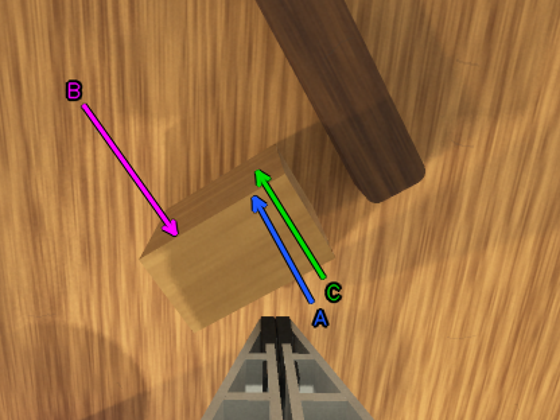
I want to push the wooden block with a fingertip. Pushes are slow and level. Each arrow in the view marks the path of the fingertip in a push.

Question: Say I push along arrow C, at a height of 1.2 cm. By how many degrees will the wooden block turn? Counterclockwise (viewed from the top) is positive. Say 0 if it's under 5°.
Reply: 59
